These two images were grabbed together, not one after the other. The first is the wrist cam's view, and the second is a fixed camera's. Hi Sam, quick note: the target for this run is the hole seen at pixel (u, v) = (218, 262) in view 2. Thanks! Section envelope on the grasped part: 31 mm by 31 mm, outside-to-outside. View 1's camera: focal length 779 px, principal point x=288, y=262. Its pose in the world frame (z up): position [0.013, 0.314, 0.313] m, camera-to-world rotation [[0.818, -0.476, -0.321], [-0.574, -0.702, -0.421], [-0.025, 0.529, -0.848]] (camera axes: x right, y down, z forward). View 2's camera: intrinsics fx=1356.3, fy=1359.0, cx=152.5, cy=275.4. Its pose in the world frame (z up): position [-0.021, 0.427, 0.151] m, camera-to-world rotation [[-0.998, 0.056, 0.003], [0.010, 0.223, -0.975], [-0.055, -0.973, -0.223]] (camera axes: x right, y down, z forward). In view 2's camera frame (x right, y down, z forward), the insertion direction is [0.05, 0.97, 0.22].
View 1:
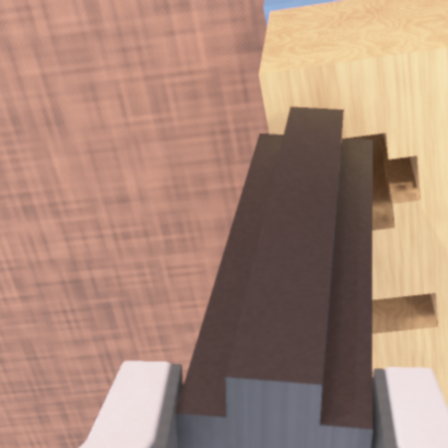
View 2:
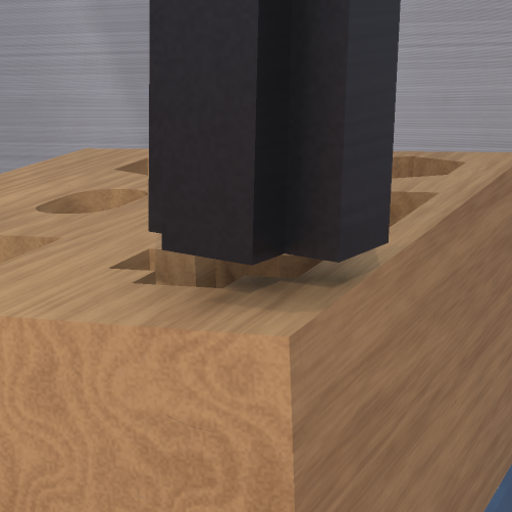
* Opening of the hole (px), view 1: x=365, y=185
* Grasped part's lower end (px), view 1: x=314, y=160
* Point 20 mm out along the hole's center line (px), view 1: x=370, y=217
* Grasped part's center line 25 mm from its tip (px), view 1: x=308, y=202
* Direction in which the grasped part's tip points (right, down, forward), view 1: [0.09, -0.54, 0.84]
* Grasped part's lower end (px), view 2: x=266, y=237
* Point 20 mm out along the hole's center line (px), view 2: x=212, y=135
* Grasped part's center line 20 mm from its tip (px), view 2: x=270, y=96
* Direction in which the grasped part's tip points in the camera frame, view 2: [-0.01, 0.97, 0.25]
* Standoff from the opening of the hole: 7.3 mm
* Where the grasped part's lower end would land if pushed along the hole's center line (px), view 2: x=268, y=286
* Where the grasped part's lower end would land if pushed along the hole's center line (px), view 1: x=314, y=149
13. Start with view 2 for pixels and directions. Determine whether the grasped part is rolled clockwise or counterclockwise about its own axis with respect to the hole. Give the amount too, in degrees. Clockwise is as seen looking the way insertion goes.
10° clockwise
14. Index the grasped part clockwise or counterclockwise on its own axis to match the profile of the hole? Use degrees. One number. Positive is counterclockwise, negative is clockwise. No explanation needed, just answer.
10
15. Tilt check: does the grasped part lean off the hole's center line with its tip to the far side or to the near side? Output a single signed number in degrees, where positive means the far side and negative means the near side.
1
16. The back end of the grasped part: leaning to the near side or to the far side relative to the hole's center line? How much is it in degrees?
1° to the near side
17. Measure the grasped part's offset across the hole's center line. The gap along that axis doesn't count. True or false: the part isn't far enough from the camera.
True
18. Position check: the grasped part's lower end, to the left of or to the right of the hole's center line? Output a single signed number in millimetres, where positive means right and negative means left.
7.3
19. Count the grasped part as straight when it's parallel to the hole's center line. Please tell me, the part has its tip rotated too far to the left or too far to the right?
Too far to the left.
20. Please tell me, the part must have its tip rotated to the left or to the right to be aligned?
To the right.
